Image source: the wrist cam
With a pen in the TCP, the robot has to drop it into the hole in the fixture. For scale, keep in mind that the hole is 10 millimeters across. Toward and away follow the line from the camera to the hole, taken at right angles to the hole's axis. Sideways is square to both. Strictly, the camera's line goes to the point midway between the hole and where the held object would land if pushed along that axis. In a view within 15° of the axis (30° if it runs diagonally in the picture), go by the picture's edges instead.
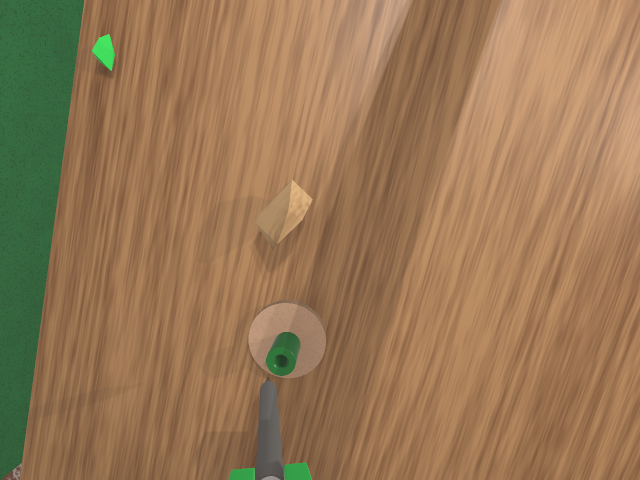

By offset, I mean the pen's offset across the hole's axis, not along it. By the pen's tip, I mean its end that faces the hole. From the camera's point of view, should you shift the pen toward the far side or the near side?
The far side

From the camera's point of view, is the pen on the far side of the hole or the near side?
The near side

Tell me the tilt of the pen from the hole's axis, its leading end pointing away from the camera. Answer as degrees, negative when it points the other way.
14

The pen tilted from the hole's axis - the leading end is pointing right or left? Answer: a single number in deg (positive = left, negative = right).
7

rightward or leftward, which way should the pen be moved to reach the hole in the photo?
rightward

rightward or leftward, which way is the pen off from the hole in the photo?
leftward
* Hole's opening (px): (280, 361)
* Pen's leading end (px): (268, 378)
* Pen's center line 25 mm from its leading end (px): (268, 392)
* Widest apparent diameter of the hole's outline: 14 px
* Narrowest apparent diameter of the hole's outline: 13 px
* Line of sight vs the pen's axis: 17°
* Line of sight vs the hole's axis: 27°
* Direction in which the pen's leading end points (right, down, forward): [-0.13, 0.07, 0.99]
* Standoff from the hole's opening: 32.2 mm
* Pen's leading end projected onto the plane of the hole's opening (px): (277, 355)
